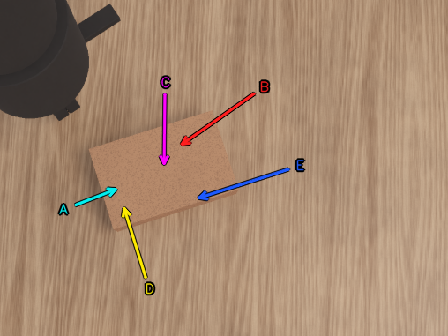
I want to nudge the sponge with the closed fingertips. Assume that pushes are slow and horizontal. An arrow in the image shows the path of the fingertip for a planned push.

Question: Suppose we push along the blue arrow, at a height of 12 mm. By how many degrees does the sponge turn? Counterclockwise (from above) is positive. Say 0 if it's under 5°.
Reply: -18
